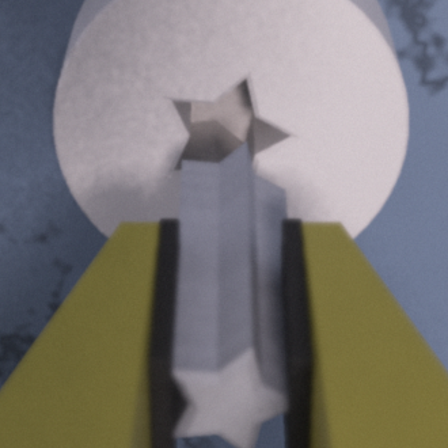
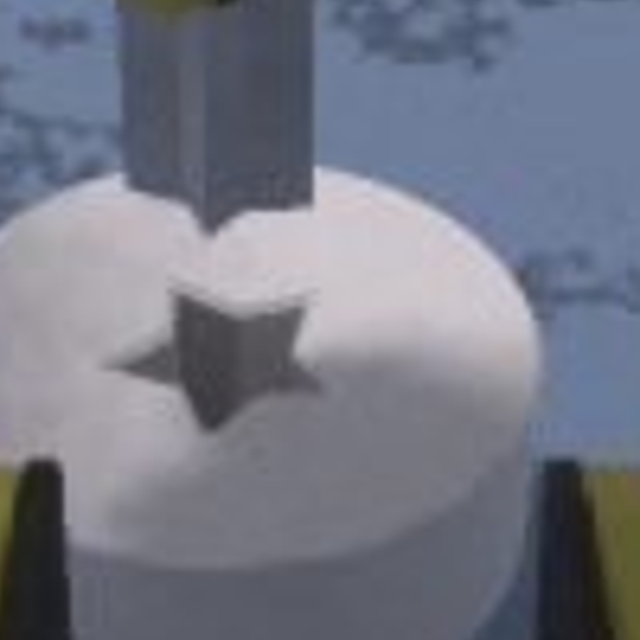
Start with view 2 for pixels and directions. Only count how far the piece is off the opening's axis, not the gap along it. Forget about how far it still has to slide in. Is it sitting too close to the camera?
No
